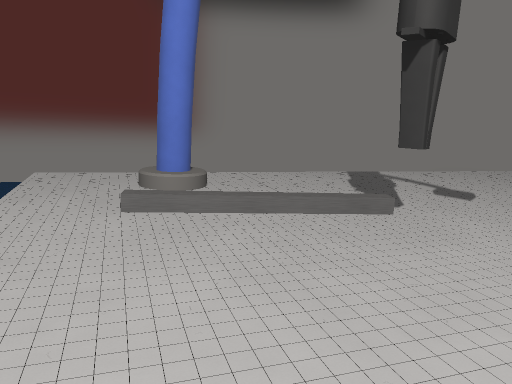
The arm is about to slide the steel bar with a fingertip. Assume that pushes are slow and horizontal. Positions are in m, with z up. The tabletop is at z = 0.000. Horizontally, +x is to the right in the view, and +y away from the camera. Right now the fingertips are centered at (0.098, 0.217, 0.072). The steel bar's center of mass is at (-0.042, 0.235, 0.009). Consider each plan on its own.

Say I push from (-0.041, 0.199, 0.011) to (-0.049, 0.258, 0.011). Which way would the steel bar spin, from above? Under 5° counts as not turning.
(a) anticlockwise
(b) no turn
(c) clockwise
c

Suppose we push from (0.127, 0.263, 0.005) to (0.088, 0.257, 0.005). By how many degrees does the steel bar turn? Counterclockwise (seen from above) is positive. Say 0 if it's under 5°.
0

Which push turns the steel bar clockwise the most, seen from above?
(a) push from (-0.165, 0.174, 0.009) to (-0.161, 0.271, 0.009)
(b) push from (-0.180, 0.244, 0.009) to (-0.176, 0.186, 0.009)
(a)

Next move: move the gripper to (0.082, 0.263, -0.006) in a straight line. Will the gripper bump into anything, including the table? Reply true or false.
true

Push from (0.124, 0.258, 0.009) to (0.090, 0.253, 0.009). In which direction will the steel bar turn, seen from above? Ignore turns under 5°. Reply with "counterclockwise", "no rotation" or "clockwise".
no rotation
